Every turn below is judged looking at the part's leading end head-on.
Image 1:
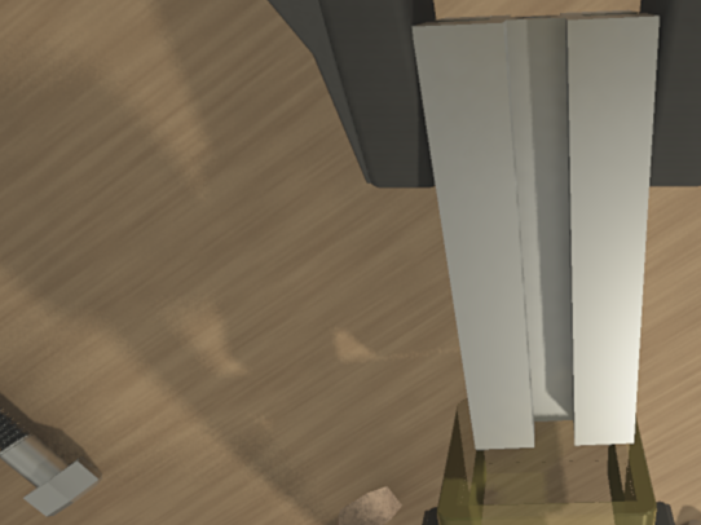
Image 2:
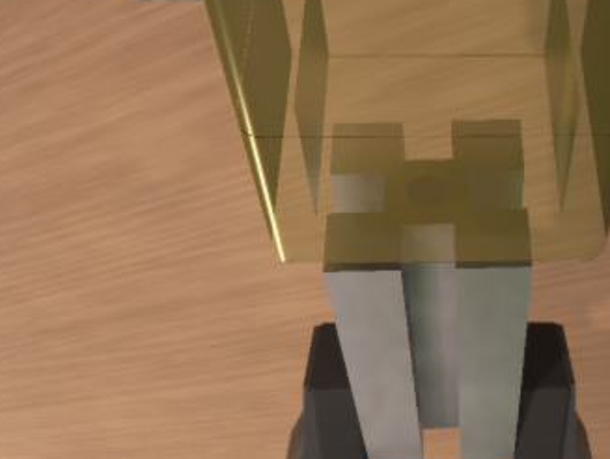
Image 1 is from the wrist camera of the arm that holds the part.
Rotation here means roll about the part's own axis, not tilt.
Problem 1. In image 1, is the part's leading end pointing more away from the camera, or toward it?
away
